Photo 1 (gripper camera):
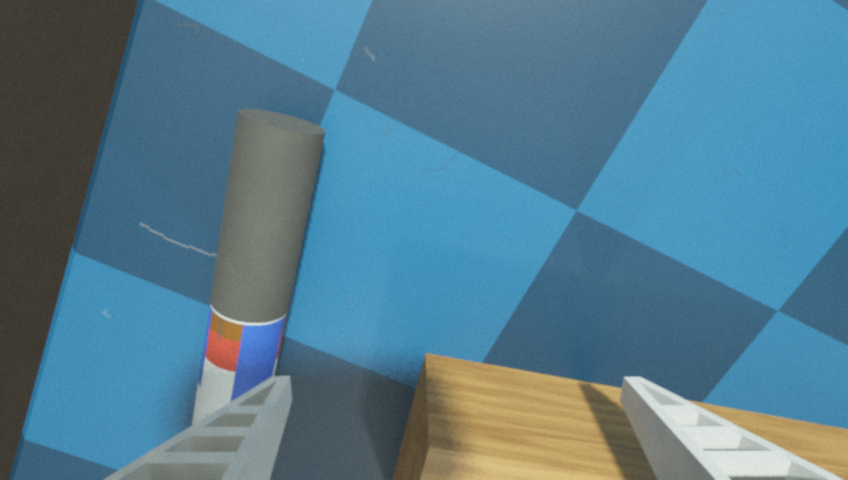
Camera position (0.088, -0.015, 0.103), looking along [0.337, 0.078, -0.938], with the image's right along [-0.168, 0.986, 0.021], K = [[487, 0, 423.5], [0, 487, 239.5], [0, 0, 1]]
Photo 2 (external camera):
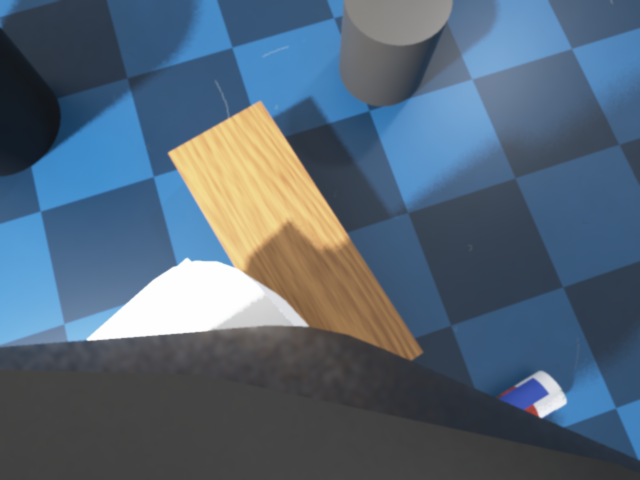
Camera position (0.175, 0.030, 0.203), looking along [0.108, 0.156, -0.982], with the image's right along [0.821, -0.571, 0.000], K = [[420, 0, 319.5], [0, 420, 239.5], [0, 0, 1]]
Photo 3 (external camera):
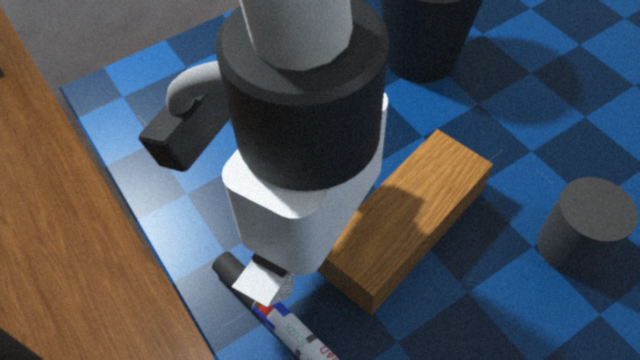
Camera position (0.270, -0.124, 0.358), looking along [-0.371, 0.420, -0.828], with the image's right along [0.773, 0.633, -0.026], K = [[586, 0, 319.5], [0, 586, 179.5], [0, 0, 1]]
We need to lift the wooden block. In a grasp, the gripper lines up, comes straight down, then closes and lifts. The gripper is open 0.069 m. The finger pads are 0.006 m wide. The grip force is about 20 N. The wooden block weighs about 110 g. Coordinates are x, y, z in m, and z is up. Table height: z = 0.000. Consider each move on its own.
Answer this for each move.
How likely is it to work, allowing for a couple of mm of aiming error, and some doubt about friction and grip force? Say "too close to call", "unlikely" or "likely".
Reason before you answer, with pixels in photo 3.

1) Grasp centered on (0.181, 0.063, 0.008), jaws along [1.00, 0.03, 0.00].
Open fingertips: (364, 196) and (449, 248)
Their height above the table: 0.008 m
Way in: clear.
The fingers overlap it by 0.023 m from their tips.
Width at the pads: 0.047 m
Once gripped, the pads press on it about 5° from head-on.
Weight: about 110 g
Center of mass: (405, 217), 0.001 m horizontally from the middle of where it's gripped
The pads can hold that.
Answer: likely

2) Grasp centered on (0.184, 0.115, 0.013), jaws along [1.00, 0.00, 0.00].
Open fingertips: (410, 146) and (493, 195)
Their height above the table: 0.013 m
Way in: clear.
The fingers overlap it by 0.018 m from their tips.
Width at the pads: 0.046 m
Once gripped, the pads press on it head-on.
Weight: about 110 g
Center of mass: (405, 217), 0.053 m horizontally from the middle of where it's gripped
The pads can hold that.
Answer: likely

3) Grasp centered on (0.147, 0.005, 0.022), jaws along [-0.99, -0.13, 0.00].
Open fingertips: (268, 219) and (359, 268)
Their height above the table: 0.022 m
Way in: a finger hits the wooden block at (362, 258).
Answer: unlikely

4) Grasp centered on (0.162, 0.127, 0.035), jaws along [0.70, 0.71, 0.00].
Open fingertips: (390, 129) and (486, 120)
Their height above the table: 0.035 m
Way in: clear.
Between the pads: nothing. They close 0.004 m short of it.
Answer: unlikely

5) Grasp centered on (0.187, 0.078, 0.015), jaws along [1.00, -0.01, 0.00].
Open fingertips: (385, 178) and (470, 233)
Their height above the table: 0.015 m
Way in: clear.
The fingers overlap it by 0.016 m from their tips.
Width at the pads: 0.047 m
Once gripped, the pads press on it head-on.
Weight: about 110 g
Center of mass: (405, 217), 0.017 m horizontally from the middle of where it's gripped
The pads can hold that.
Answer: likely

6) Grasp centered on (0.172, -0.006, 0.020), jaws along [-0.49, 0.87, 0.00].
Open fingertips: (323, 331) and (341, 231)
Their height above the table: 0.020 m
Way in: a finger hits the wooden block at (346, 220).
Answer: unlikely

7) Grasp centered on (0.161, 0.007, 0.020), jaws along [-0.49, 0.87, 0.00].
Open fingertips: (321, 305) and (339, 209)
Their height above the table: 0.020 m
Way in: clear.
The fingers overlap it by 0.011 m from their tips.
They meet a corner or a slope.
That's too steep for friction to hold.
Answer: unlikely

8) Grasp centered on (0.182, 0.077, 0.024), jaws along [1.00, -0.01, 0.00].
Open fingertips: (380, 169) and (465, 224)
Their height above the table: 0.024 m
Way in: clear.
The fingers overlap it by 0.007 m from their tips.
Width at the pads: 0.046 m
Once gripped, the pads press on it head-on.
Weight: about 110 g
Center of mass: (405, 217), 0.016 m horizontally from the middle of where it's gripped
The pads can hold that.
Answer: likely
